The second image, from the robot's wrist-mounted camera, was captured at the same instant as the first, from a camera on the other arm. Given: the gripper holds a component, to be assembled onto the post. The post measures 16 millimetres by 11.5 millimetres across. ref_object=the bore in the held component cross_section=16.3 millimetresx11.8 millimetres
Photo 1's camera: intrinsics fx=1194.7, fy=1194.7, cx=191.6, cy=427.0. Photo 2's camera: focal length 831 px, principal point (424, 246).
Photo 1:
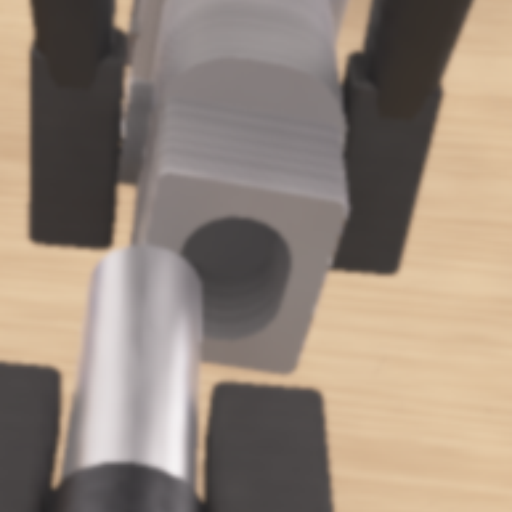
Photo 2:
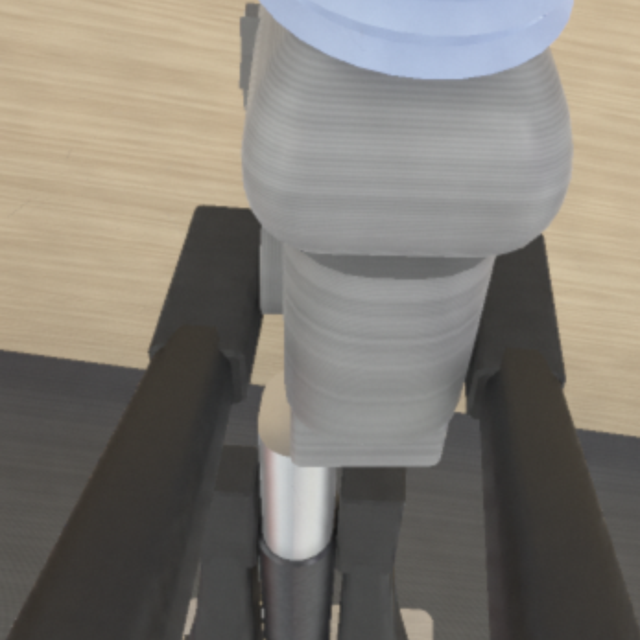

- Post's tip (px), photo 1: (143, 311)
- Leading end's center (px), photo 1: (230, 281)
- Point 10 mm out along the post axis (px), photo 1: (148, 254)
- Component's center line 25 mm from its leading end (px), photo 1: (232, 154)
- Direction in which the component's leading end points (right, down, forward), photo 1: [-0.03, 0.70, -0.72]
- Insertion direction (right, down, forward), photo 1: [-0.02, 0.68, -0.73]
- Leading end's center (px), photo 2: (364, 390)
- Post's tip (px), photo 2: (300, 409)
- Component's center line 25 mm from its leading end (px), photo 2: (377, 268)
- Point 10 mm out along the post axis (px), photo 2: (300, 366)
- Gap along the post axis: 6 mm
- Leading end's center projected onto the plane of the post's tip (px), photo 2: (361, 416)
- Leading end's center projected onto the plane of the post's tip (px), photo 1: (231, 316)
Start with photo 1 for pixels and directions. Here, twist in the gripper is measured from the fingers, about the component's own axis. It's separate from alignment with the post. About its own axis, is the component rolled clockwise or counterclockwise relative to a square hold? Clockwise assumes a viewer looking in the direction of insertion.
Counterclockwise
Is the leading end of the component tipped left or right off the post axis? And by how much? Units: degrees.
0°
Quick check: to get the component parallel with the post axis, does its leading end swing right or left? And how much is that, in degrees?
0°
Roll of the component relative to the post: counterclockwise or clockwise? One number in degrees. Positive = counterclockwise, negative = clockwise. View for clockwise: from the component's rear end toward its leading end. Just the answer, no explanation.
5
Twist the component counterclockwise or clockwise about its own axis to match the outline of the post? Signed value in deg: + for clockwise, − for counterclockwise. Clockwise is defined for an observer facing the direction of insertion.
5
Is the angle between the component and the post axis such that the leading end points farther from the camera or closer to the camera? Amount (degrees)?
1° farther
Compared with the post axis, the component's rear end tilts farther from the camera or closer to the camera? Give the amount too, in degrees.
1° closer
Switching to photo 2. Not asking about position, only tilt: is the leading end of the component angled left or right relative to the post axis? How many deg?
0°
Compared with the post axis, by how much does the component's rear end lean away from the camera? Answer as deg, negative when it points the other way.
-1
